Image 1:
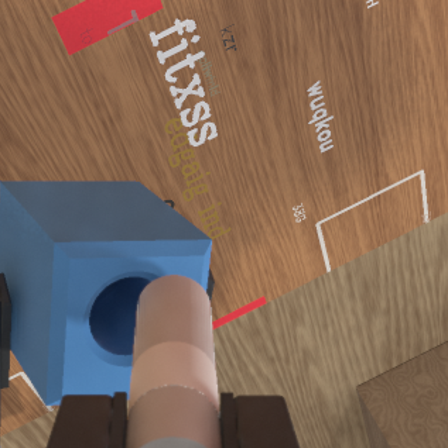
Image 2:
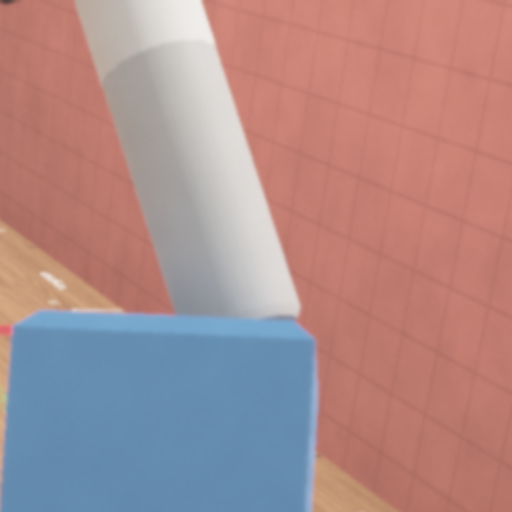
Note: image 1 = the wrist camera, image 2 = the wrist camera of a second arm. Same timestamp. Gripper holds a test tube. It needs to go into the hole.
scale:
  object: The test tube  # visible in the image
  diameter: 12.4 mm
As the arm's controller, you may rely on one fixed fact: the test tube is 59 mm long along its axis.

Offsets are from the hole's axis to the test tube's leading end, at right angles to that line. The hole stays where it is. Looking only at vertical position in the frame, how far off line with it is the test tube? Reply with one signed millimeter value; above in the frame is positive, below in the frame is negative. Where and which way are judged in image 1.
+2.0 mm
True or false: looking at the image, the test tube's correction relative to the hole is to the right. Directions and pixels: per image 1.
False
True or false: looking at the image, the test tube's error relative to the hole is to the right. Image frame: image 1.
True
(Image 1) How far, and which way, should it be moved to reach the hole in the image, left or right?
6.7 mm left
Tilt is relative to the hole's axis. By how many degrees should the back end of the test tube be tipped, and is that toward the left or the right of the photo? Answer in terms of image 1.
21.1°, toward the right.
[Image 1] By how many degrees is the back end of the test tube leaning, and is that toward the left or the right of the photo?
21.1°, toward the left.
